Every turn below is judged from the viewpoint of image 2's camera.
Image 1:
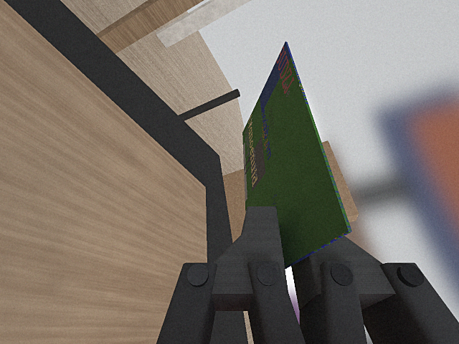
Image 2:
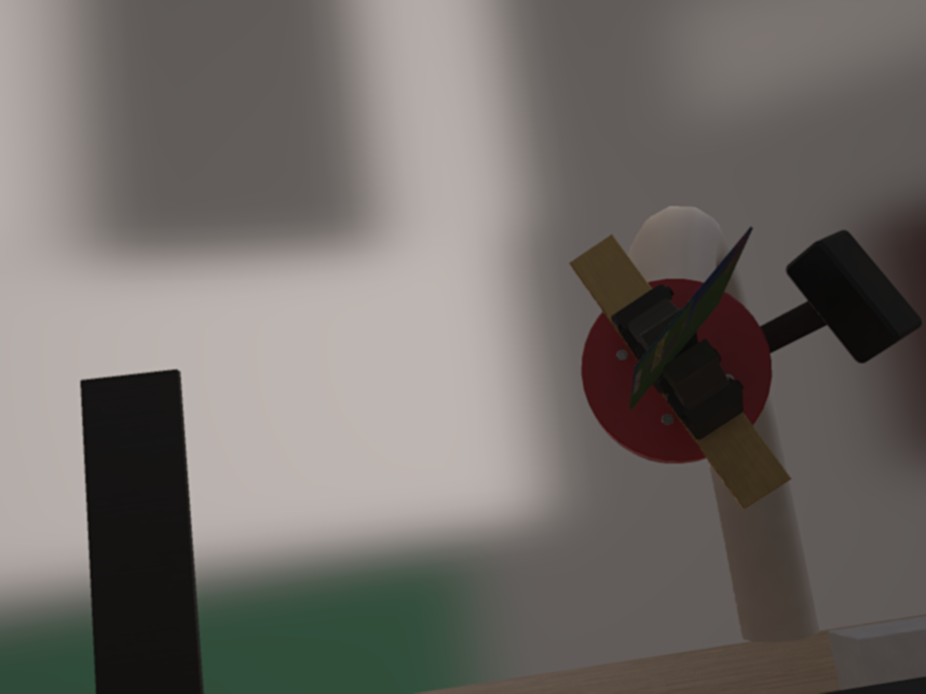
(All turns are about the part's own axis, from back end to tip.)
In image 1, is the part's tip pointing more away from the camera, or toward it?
away
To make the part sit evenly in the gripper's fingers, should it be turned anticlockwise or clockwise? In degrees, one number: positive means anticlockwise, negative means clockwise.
-17
